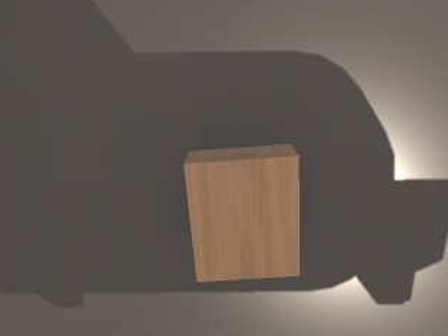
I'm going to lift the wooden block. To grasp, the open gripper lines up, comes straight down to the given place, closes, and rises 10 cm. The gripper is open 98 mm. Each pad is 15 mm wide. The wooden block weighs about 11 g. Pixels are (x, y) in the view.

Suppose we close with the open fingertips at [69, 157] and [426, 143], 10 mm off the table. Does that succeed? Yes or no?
Yes
